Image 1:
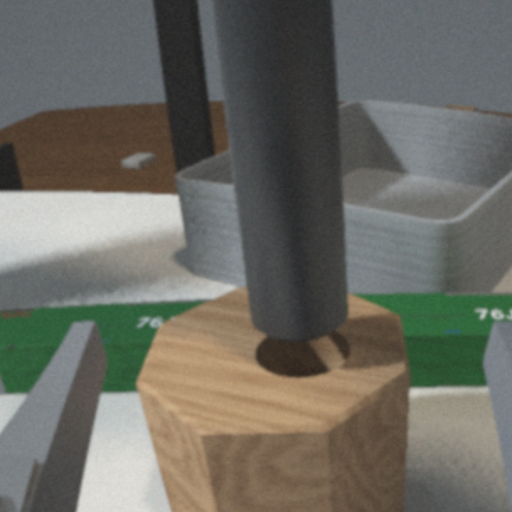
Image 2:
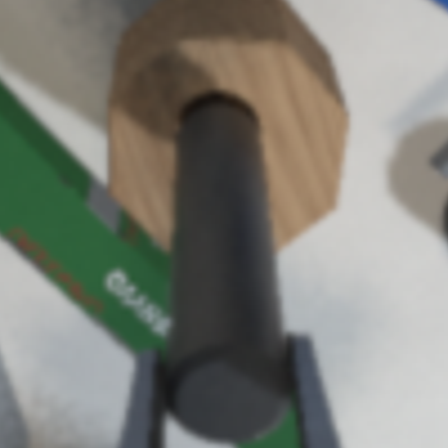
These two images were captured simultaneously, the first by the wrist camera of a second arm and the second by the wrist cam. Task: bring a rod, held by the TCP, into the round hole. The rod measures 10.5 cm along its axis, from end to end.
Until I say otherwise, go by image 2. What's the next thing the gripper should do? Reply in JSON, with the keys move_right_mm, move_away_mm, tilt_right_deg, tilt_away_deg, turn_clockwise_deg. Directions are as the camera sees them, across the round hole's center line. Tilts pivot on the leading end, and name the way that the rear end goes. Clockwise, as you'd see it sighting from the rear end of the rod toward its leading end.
{"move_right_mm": -0.1, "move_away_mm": 0.0, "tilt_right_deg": 0, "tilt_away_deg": 0, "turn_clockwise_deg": 0}
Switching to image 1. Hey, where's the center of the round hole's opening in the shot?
[302, 350]
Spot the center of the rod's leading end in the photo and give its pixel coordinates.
[300, 321]
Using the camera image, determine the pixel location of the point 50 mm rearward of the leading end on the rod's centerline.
[281, 97]
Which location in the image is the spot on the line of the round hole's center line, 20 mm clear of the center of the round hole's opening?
[296, 272]
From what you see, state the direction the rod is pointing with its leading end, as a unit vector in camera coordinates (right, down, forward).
[0.07, 0.81, 0.58]
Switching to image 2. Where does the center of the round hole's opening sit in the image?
[218, 131]
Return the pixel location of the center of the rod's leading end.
[219, 144]
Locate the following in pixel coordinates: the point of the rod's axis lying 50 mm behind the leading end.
[222, 243]
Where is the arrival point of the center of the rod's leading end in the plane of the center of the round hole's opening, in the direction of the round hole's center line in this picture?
[218, 131]
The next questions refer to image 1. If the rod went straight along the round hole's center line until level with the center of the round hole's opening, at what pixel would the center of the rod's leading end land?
[302, 350]
